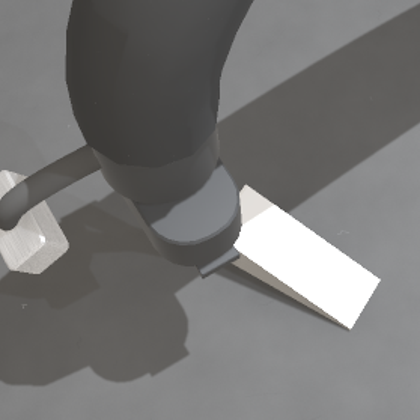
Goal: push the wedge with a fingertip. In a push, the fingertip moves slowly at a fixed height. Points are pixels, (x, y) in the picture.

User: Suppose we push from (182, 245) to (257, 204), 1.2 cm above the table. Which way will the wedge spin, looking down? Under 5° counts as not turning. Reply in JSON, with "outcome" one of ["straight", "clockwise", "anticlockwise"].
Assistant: {"outcome": "clockwise"}
